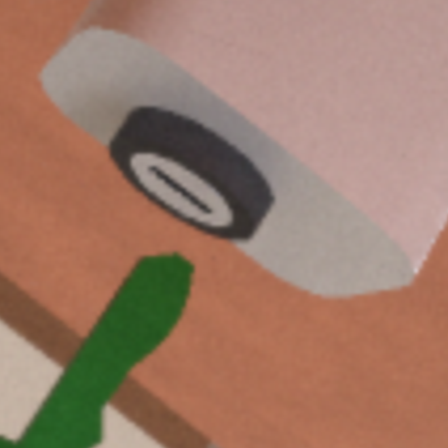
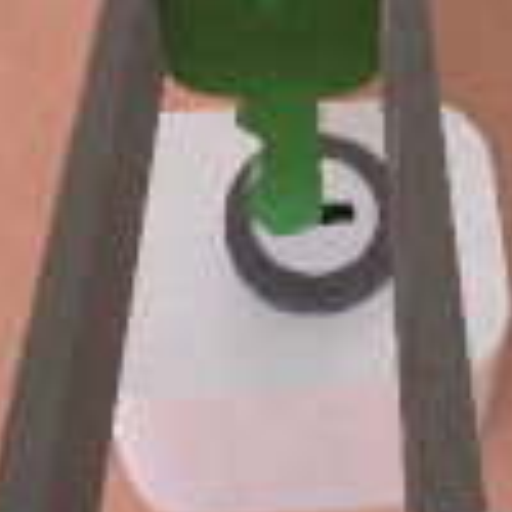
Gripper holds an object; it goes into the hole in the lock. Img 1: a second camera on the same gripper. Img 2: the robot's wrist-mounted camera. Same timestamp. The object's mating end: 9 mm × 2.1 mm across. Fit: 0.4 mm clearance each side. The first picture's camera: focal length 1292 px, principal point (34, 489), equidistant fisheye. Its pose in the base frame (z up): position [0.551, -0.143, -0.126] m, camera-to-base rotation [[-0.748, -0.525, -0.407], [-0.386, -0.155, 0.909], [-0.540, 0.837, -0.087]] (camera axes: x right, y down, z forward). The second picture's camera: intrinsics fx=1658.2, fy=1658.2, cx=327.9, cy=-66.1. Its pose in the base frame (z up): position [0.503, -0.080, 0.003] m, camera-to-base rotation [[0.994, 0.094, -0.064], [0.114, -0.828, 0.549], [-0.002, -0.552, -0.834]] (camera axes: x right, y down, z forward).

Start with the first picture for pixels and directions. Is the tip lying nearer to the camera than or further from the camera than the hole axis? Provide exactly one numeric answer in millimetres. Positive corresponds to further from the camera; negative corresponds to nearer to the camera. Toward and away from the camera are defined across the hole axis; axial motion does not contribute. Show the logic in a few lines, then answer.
The first picture: tip at (183, 259), hole at (181, 190)
The second picture: tip at (283, 226), hole at (314, 214)
Let g be the gap along the axis, d the offset away from the first picture's camera, and s the offset to the right in the first picture
s ≈ 4.9 mm
In the first picture it looks 6.9 mm out along the axis: 0.94 g + 0.33 d - 0.01 s = 6.9
In the second picture it looks -1.3 mm out along the axis: 0.41 g + 0.88 d - 0.24 s = -1.3
Solving: g = 8.9 mm, d = -4.3 mm
Answer: -4.3

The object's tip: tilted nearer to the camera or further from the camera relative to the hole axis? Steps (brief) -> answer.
If it were straight, the object would be seen about 73° from end-on
It's seen about 77° from end-on
Its back end leans 77 - 73 = 4° further from the camera, so its tip points nearer to the camera
Answer: nearer

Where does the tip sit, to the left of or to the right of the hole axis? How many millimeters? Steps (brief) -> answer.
Tip at (183, 259), hole at (181, 190)
Gap along the axis ≈ 8.8 mm
Pushed straight in, it lands at (219, 201)
Its miss has a component of 39.0 px to the right
Scale that way ≈ 7.99 px/mm
Offset = 39.0 / 7.99 = 4.9 mm
Answer: 4.9 mm right
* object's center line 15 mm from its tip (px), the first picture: (115, 360)
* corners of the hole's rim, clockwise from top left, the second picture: (273, 206), (353, 201), (355, 222), (274, 227)
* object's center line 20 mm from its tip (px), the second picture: (277, 136)
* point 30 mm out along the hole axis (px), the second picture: (311, 96)
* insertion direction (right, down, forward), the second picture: [0.00, 0.55, 0.83]
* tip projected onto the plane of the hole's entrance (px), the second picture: (284, 256)

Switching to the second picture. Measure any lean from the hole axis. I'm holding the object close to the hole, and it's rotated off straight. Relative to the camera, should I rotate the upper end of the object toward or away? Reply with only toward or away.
toward
